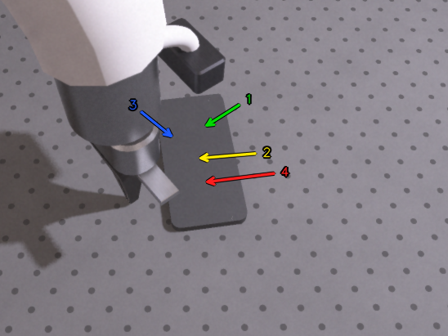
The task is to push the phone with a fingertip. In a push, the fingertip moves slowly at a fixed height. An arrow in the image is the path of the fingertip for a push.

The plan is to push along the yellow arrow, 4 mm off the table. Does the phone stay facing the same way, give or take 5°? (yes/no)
yes
